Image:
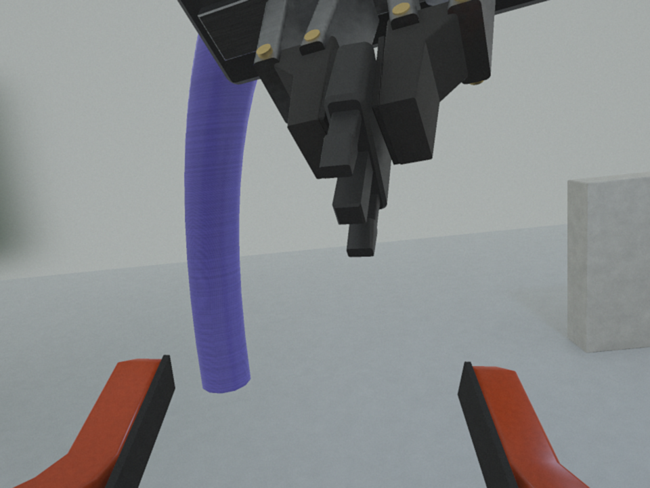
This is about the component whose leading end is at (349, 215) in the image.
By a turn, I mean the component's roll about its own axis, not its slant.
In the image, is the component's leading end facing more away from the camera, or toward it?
Toward

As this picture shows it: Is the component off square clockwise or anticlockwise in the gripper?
Clockwise

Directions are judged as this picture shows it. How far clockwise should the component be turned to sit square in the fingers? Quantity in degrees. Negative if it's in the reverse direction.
-6.8

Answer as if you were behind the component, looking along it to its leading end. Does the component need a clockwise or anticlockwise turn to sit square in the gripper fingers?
Clockwise

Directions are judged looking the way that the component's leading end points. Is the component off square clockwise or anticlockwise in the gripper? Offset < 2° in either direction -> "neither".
Anticlockwise
